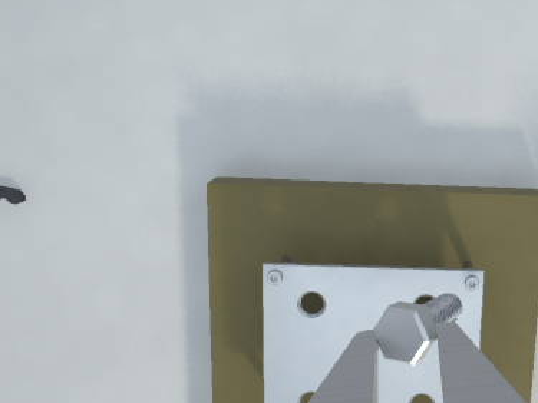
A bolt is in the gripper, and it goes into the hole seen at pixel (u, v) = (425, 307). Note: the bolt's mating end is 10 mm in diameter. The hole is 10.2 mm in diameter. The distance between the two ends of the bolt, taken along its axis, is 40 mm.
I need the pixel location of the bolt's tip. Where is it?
(449, 306)

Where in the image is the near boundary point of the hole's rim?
(425, 296)

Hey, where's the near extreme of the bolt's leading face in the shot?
(449, 292)

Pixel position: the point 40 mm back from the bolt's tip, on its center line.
(399, 336)

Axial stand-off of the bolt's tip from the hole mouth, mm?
60 mm

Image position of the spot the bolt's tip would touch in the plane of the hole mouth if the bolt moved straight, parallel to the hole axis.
(442, 253)

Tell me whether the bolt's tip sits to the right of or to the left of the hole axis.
right

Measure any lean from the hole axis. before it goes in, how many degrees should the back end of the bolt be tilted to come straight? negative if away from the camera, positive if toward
-11°

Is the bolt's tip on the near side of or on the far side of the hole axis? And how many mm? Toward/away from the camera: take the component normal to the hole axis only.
near side, 24 mm

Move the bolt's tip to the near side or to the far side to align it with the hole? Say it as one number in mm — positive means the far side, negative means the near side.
24
